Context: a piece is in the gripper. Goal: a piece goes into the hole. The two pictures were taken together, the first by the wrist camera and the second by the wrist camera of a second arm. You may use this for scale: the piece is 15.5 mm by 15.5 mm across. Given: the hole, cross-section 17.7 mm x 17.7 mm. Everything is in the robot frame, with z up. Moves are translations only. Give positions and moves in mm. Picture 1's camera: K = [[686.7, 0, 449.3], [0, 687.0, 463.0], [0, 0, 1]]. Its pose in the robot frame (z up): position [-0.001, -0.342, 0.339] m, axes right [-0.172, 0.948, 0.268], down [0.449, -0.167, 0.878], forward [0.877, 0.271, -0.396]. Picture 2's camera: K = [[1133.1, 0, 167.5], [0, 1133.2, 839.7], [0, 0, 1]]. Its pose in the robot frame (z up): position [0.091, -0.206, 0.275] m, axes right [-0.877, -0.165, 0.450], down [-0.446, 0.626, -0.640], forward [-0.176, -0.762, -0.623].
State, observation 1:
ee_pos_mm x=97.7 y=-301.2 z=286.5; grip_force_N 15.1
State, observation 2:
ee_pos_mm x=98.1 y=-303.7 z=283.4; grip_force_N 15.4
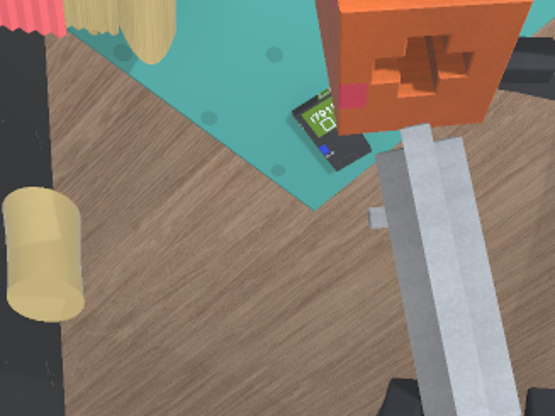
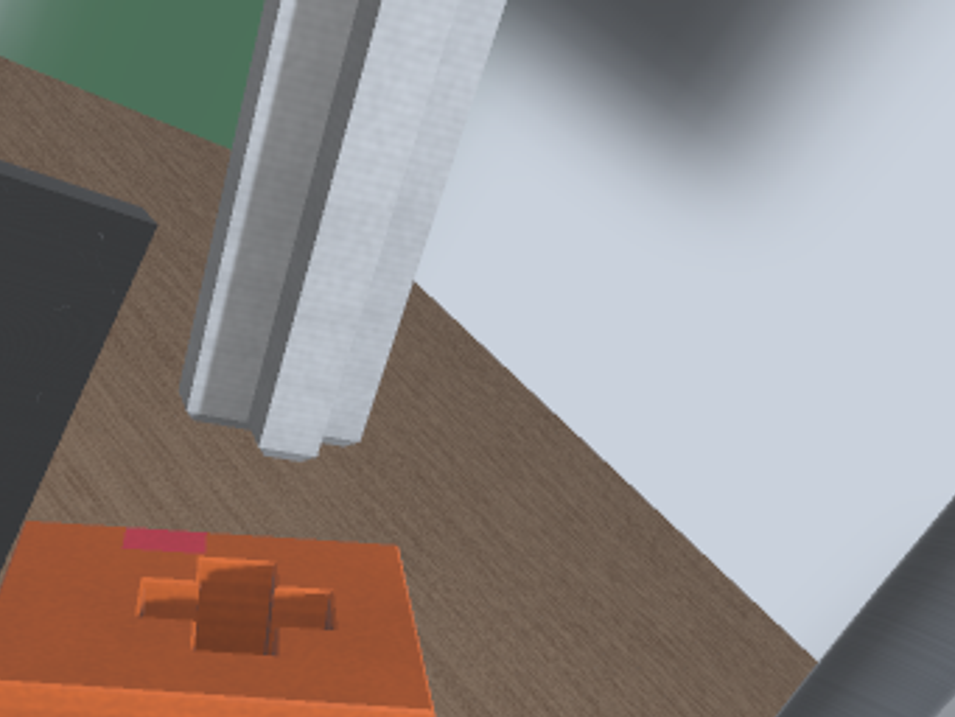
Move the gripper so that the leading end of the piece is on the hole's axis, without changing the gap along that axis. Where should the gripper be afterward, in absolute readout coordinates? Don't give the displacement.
x=98.9 y=-300.0 z=283.0
